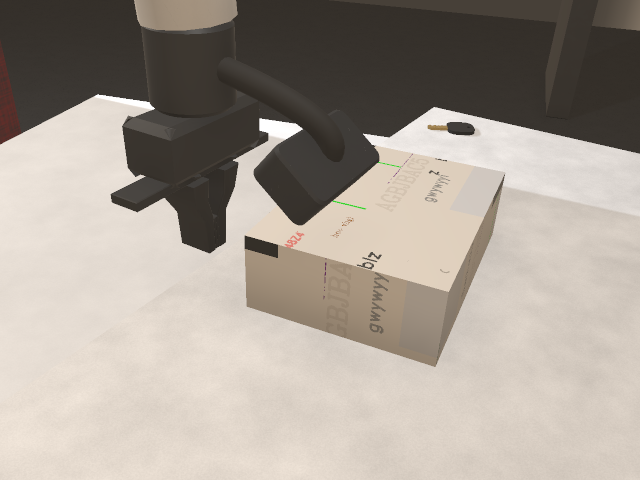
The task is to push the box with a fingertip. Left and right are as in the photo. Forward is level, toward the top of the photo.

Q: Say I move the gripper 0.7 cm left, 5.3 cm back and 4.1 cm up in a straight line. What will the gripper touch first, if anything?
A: Nothing
